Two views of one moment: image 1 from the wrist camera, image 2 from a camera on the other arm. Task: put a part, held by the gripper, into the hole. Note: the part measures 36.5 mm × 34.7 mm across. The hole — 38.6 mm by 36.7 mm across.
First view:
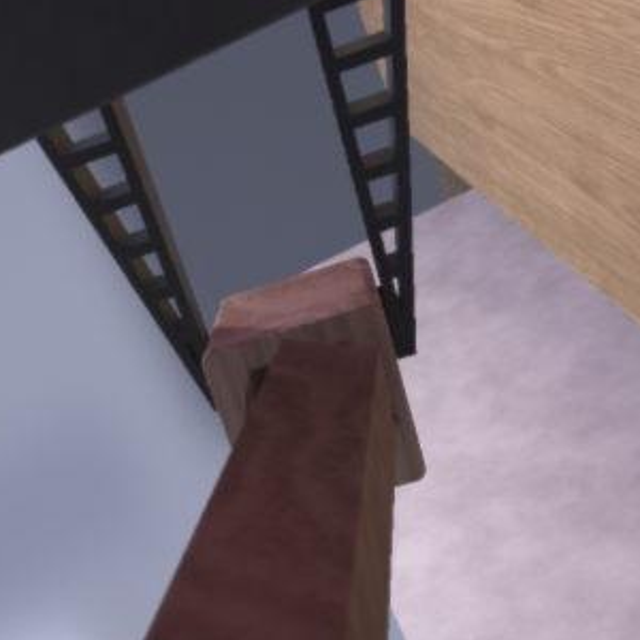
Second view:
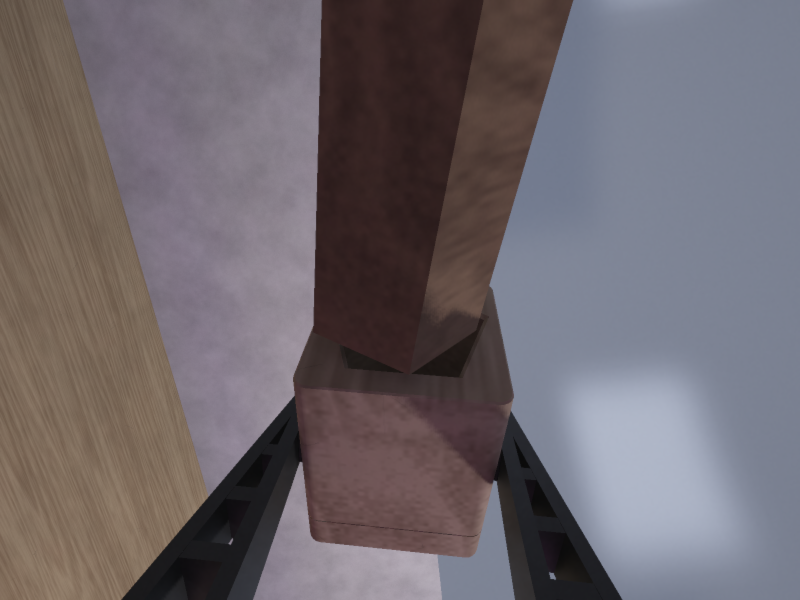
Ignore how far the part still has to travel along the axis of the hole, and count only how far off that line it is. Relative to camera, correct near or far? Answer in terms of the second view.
Far
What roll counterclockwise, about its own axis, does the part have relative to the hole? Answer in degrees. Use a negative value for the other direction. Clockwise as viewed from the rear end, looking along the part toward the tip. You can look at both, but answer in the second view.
-22
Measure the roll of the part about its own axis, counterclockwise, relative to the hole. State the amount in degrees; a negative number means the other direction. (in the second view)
-22
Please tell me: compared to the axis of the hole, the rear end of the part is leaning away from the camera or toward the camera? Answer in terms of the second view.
toward
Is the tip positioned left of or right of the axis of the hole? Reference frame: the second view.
left
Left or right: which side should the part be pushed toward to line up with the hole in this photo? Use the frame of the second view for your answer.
right
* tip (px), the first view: (323, 404)
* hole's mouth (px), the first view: (315, 418)
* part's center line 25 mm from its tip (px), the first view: (314, 442)
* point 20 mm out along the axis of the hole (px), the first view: (316, 449)
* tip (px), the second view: (392, 317)
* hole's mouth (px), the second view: (407, 325)
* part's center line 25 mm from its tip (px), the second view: (407, 218)
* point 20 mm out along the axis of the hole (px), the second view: (412, 252)
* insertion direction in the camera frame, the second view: [-0.03, 0.84, 0.53]
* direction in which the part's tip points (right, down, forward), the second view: [-0.12, 0.81, 0.57]
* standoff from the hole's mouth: 5.4 mm
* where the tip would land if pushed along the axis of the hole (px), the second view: (391, 336)
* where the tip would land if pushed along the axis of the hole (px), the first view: (323, 397)
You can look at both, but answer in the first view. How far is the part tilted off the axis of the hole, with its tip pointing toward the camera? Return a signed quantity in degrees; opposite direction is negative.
-1
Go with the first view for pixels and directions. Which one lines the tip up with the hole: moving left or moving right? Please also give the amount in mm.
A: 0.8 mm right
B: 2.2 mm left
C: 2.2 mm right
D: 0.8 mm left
B
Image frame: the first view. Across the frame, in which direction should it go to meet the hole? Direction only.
left
